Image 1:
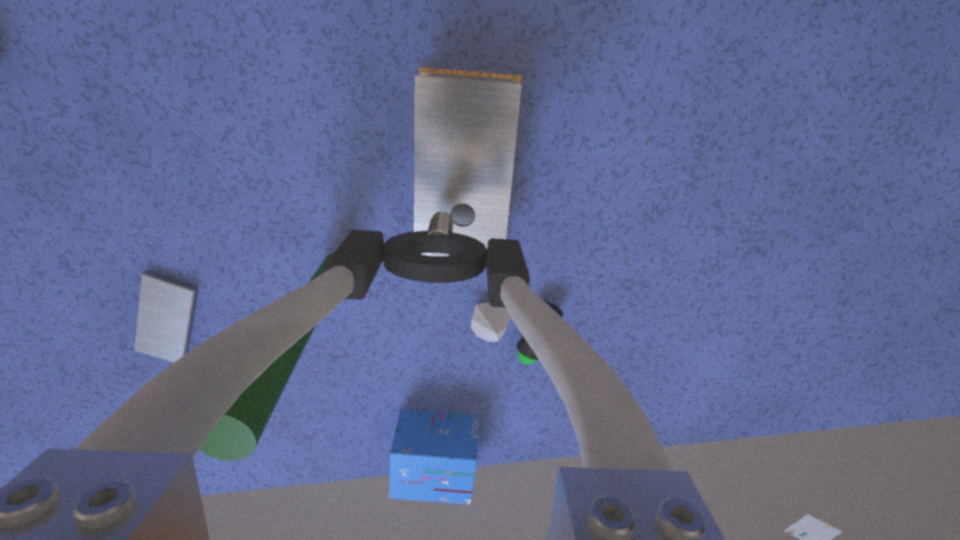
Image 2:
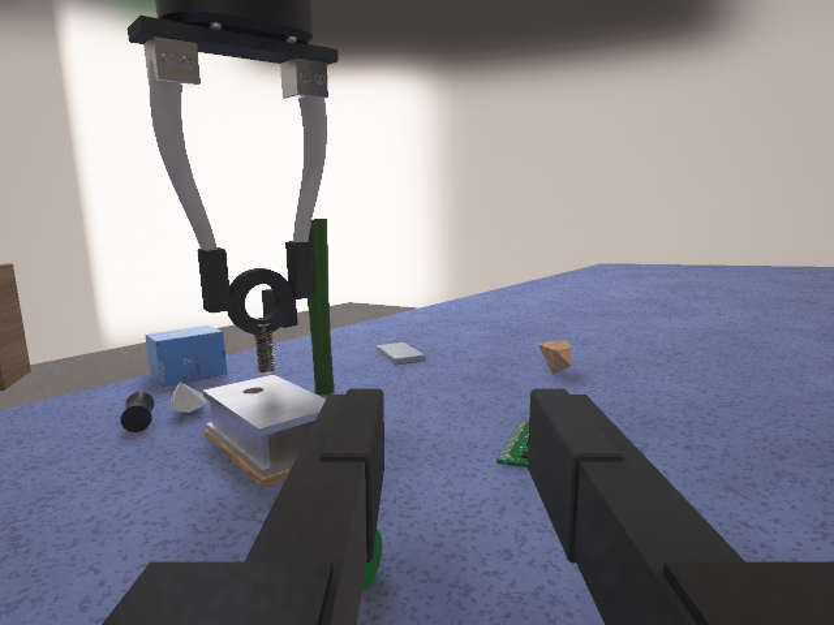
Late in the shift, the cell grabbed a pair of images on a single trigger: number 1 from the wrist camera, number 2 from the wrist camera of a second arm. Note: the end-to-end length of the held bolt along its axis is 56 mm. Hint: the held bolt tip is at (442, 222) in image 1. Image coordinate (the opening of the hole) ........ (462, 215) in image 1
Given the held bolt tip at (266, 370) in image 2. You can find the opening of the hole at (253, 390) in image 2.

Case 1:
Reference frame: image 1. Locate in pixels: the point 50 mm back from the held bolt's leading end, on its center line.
(432, 266)
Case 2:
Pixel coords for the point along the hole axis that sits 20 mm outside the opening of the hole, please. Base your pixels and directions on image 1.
(460, 233)
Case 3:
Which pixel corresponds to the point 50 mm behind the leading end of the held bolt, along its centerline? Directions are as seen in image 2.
(258, 279)
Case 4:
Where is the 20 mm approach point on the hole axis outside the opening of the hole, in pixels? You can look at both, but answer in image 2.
(249, 354)
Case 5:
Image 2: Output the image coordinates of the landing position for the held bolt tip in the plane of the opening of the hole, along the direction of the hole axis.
(267, 387)
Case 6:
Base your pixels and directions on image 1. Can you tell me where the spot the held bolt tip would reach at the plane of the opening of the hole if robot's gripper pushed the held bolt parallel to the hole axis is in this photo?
(444, 214)
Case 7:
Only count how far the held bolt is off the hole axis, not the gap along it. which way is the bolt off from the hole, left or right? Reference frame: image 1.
left
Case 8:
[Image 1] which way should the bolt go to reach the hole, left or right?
right
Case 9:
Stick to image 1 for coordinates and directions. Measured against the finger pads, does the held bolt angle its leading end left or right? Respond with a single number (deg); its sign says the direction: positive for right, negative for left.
0
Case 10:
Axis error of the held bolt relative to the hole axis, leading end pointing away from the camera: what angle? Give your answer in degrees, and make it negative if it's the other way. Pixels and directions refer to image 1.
+5
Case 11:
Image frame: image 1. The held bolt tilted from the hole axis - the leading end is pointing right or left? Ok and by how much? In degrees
Left, 1°
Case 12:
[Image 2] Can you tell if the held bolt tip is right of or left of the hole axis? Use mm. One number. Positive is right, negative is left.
+7.5
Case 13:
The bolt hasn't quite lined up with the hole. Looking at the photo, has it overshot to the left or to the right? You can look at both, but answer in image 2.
It has overshot to the right.
